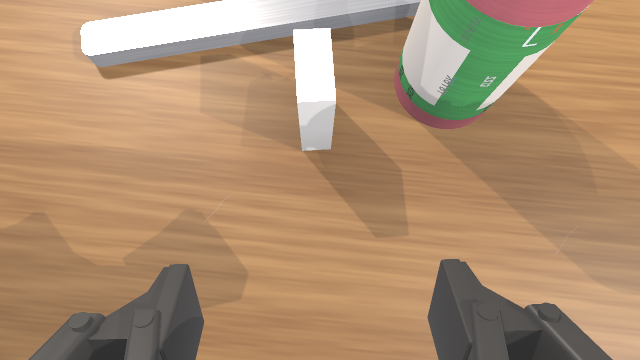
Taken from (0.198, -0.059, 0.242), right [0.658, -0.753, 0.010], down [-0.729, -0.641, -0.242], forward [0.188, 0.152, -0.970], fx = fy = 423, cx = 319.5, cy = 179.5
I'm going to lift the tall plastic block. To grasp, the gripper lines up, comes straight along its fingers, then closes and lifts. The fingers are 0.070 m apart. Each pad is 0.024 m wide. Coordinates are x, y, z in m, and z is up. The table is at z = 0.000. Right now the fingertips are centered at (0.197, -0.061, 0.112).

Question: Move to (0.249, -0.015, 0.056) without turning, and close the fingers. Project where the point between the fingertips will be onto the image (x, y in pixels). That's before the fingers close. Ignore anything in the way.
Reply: (316, 137)

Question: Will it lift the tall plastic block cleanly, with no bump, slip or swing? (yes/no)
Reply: no

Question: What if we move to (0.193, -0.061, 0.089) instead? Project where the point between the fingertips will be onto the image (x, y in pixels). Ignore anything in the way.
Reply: (309, 301)

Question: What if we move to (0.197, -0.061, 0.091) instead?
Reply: (315, 291)

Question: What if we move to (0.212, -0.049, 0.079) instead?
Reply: (319, 239)

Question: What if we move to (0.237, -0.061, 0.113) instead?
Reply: (401, 190)

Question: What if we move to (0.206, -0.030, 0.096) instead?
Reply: (266, 211)

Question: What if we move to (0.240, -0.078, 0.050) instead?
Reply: (409, 241)

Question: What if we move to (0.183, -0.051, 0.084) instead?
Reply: (270, 302)

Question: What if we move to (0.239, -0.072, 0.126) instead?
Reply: (446, 203)
